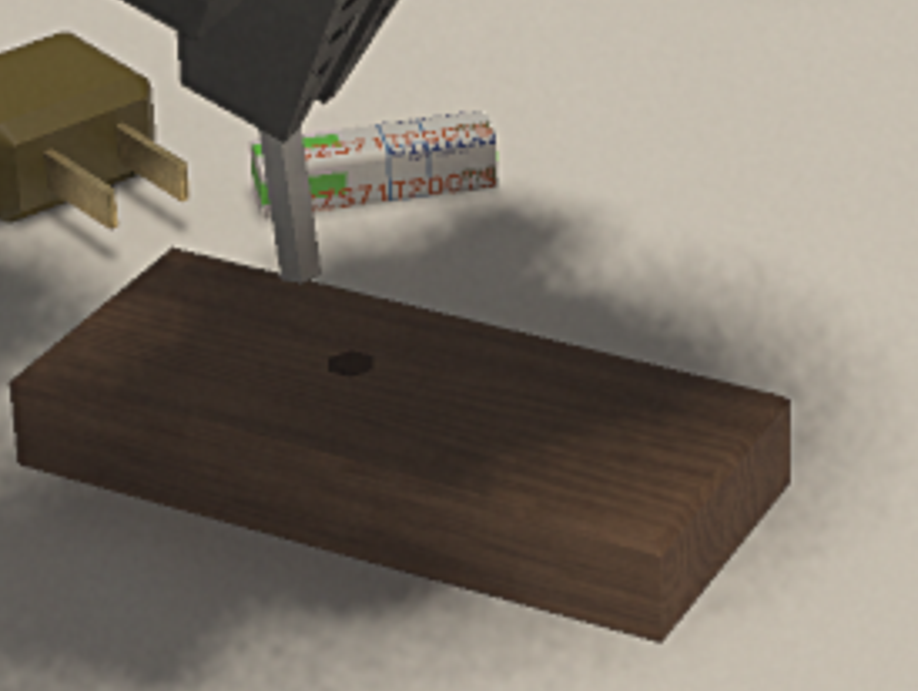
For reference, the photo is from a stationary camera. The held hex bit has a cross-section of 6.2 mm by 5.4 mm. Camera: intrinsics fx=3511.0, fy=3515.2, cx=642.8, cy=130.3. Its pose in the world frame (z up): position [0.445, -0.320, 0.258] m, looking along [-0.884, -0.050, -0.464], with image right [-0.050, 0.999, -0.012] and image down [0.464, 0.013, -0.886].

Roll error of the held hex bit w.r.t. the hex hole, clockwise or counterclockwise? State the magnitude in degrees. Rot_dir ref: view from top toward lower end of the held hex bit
Can't tell exactly from this view: somewhere between 6.0° clockwise and 27.0° counterclockwise. A closer look or another angle would help.
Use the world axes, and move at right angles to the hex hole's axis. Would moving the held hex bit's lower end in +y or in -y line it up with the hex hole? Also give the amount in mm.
+y, 5.8 mm
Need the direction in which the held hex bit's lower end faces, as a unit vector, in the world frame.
[-0.10, 0.05, -0.99]
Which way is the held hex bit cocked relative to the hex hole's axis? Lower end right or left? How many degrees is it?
right, 3.6°
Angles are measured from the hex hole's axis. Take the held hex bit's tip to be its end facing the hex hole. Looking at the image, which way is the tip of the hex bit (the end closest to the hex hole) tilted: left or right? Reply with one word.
right
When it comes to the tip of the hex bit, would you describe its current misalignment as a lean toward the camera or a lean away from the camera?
Away
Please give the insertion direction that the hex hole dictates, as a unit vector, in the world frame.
[0.00, 0.00, -1.00]
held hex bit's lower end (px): (300, 272)
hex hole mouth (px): (350, 363)
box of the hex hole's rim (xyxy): [328, 351, 373, 376]
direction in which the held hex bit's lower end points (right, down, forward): [0.06, 0.84, 0.54]
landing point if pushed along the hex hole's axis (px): (306, 366)
